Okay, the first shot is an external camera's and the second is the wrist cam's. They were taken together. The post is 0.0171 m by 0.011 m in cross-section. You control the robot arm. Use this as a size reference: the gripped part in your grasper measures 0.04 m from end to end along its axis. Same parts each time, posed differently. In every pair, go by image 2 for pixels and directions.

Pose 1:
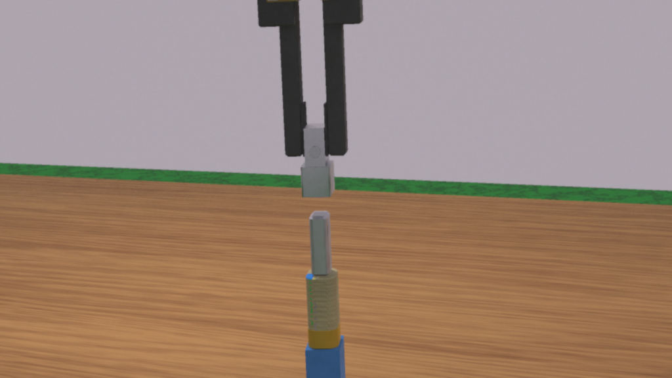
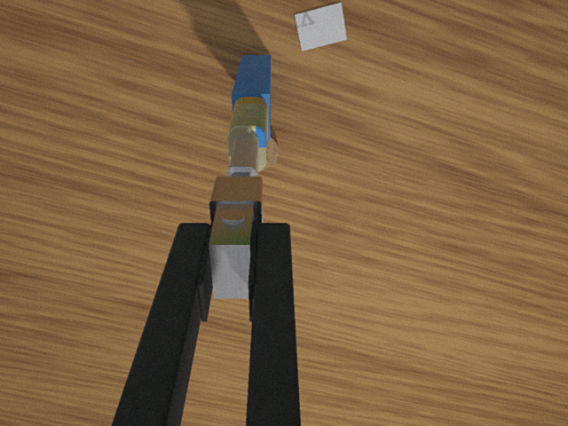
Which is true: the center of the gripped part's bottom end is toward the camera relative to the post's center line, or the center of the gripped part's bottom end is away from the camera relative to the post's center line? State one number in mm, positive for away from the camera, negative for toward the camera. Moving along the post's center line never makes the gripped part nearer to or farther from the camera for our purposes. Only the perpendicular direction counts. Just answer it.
0.0
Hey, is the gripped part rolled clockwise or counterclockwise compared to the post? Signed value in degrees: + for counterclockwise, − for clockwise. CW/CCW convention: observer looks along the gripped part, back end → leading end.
0
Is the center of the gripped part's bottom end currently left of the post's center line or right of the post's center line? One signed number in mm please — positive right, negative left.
0.0
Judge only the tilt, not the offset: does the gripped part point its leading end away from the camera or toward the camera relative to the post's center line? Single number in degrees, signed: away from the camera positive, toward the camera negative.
0
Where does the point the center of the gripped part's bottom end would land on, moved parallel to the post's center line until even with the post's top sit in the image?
(242,188)

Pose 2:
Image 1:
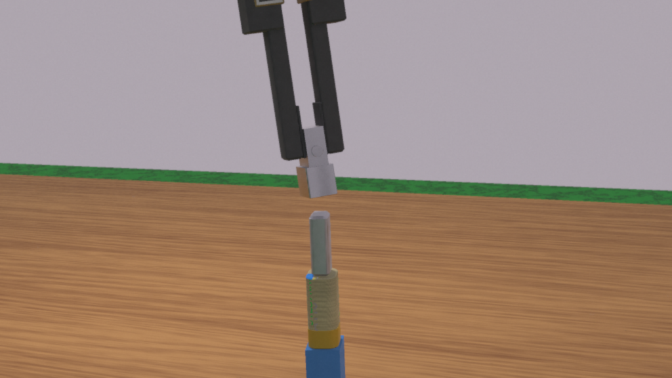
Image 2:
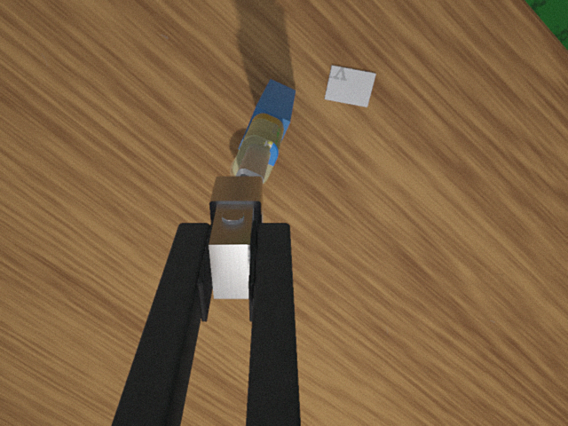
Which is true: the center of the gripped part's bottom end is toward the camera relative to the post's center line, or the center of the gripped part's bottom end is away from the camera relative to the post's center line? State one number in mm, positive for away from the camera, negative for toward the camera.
0.0
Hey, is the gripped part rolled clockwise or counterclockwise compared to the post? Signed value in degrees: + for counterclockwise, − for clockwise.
23
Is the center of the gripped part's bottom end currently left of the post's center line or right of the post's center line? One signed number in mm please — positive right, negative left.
0.0
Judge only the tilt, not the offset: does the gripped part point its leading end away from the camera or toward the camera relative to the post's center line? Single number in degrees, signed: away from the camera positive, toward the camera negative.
-4
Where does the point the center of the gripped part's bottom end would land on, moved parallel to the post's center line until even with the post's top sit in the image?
(244,191)
